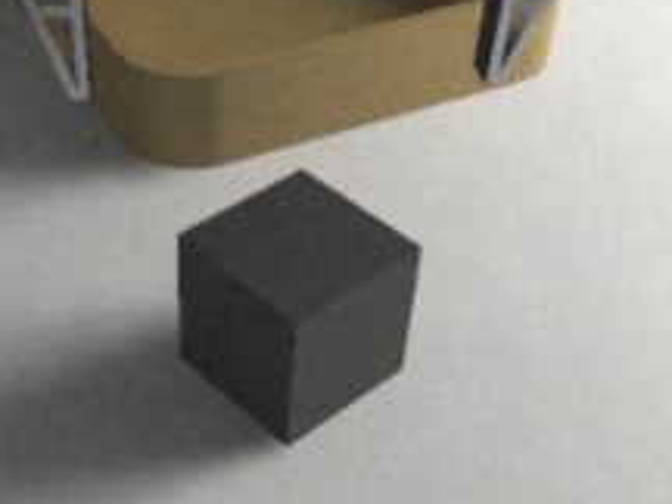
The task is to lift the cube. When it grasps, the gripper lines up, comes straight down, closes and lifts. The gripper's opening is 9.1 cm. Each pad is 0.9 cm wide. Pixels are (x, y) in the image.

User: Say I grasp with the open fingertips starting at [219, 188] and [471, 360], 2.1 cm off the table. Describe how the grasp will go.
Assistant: It's held firmly, and lifts cleanly.
